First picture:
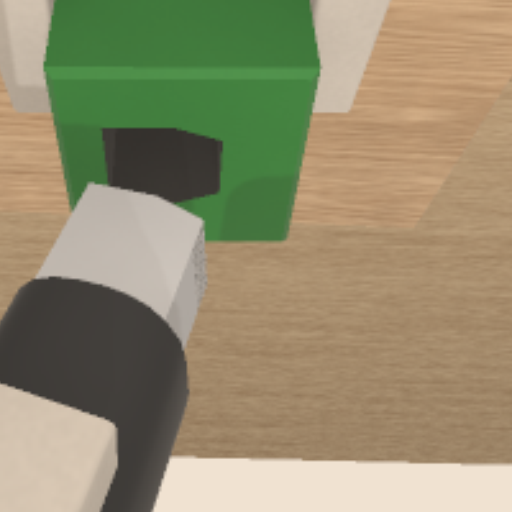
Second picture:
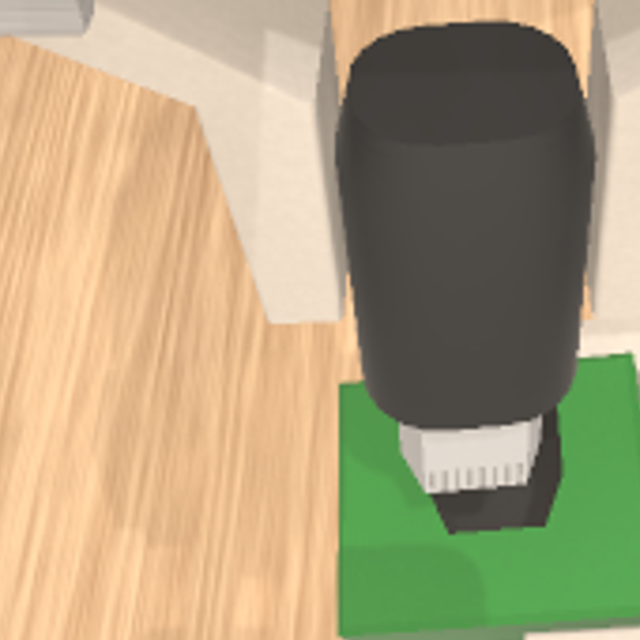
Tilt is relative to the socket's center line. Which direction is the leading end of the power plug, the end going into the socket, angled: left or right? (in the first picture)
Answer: right
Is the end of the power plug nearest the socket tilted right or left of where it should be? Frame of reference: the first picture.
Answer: right
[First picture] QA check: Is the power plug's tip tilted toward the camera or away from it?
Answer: The tip is tilted 10° away from the camera.
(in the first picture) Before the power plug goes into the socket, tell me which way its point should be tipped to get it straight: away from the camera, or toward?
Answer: Toward
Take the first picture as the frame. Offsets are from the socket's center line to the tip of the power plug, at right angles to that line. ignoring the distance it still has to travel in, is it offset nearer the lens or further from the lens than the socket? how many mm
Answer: further from the lens, 1 mm
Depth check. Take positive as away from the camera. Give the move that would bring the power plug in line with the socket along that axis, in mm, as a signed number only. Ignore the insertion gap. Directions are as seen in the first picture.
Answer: -1
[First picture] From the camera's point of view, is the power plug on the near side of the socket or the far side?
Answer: The far side.
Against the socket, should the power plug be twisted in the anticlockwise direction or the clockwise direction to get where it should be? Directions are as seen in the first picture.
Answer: clockwise
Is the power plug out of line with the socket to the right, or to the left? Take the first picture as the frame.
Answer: left
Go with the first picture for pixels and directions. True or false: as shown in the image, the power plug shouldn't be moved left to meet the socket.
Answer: True
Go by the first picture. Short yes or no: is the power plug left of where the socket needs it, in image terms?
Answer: Yes
